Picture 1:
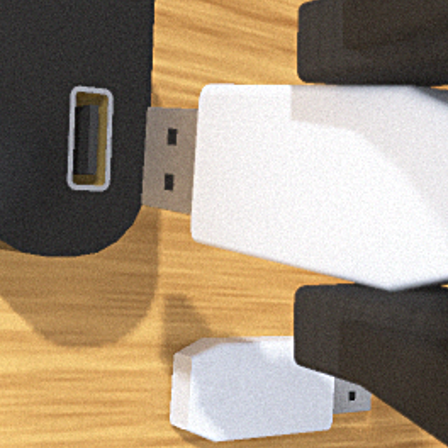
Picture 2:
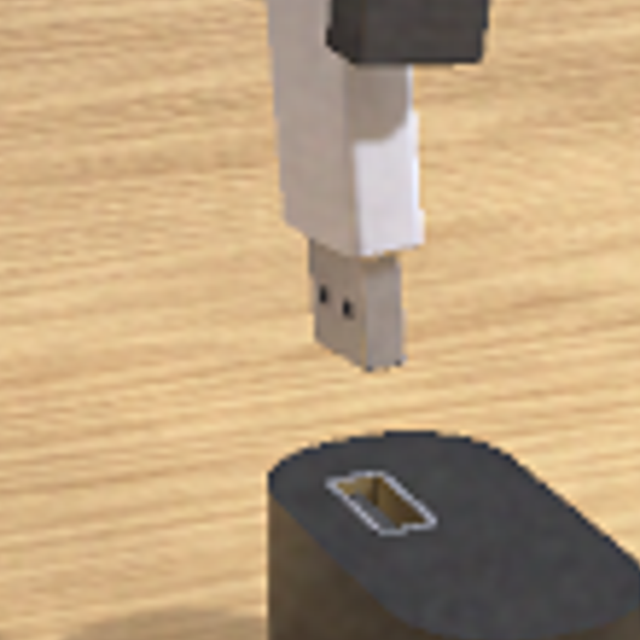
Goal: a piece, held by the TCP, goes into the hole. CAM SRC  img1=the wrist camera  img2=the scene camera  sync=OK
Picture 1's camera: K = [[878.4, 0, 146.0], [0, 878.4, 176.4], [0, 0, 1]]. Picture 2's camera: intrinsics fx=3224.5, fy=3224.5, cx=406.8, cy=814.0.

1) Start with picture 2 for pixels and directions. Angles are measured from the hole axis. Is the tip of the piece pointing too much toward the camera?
Yes

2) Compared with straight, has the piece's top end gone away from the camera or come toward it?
Away

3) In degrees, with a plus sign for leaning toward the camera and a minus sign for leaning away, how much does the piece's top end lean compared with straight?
-4.1°

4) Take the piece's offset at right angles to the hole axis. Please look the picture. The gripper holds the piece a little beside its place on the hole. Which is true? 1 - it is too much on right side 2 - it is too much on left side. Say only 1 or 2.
2

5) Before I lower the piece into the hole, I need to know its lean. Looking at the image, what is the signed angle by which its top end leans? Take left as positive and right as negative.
3.9°

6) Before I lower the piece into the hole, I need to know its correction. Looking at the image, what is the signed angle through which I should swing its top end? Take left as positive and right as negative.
-3.9°

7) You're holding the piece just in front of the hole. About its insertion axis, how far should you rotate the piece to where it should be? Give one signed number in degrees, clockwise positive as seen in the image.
+1.8°

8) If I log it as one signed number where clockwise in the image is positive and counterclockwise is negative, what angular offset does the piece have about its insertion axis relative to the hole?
-1.8°

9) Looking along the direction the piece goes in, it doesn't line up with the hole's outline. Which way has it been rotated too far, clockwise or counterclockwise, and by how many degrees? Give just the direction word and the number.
counterclockwise 1.8

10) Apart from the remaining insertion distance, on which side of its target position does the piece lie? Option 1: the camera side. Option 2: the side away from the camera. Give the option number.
2

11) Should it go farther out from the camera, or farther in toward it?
Farther in toward the camera, 1.9 mm.

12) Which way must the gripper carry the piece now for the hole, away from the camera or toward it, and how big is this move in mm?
Toward the camera, 1.9 mm.
